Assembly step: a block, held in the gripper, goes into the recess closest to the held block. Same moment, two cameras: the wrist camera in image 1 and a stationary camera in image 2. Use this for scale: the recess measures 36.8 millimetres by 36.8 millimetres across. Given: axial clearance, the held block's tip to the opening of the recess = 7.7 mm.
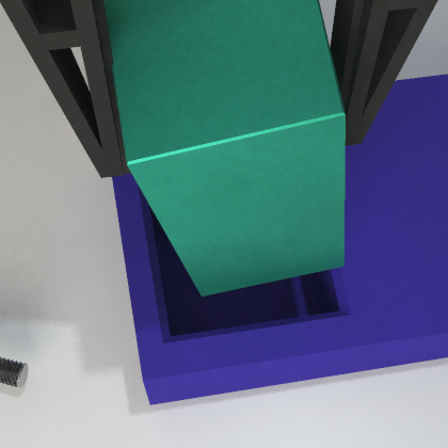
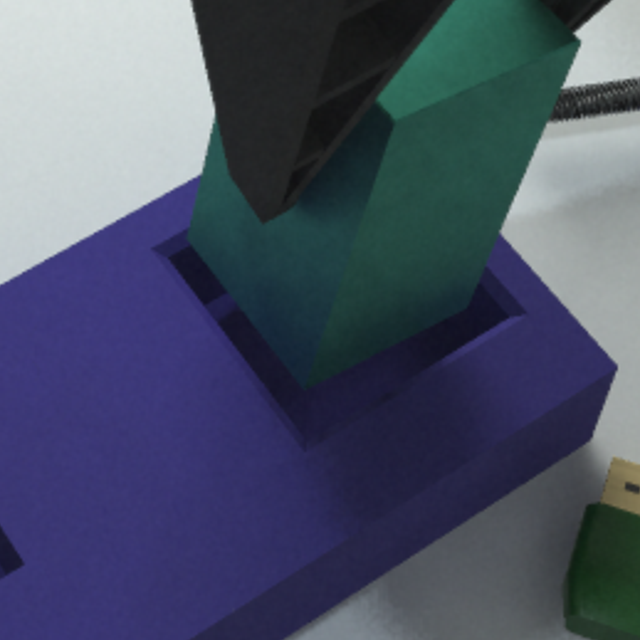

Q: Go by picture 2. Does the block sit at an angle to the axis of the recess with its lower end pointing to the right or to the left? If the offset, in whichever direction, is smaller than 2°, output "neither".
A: Left
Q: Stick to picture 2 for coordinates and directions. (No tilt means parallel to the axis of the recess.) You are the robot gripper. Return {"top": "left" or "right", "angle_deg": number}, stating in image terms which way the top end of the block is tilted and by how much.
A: {"top": "right", "angle_deg": 8}
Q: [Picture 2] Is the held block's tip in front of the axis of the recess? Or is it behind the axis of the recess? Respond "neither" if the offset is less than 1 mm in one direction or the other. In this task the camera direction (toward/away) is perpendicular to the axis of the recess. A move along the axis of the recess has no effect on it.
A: In front
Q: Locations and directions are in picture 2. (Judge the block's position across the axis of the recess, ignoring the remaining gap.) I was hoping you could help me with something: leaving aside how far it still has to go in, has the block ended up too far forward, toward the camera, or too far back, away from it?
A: forward
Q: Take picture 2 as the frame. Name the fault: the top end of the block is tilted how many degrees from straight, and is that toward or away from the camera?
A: 7 degrees away from the camera
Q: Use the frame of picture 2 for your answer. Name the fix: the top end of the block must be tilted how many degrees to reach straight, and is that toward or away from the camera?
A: 7 degrees toward the camera
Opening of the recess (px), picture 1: x=241, y=240
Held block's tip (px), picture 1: x=259, y=215
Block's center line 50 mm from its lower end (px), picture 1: x=223, y=72
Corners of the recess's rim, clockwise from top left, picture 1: x=144, y=175, x=308, y=154, x=341, y=308, x=170, y=334
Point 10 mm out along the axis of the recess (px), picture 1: x=244, y=220
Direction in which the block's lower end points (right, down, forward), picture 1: [0.13, 0.20, 0.97]
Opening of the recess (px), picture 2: x=337, y=281
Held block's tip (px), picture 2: x=326, y=274
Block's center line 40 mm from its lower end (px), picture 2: x=386, y=91
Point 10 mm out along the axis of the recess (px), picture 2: x=340, y=246
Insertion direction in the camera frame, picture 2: [0.02, 0.56, 0.83]
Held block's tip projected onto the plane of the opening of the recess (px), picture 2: x=323, y=300
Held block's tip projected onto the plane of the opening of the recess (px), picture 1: x=256, y=231
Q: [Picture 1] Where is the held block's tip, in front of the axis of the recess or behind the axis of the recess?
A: Behind
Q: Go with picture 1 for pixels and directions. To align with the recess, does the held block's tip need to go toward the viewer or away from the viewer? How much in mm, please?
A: Toward, 3 mm
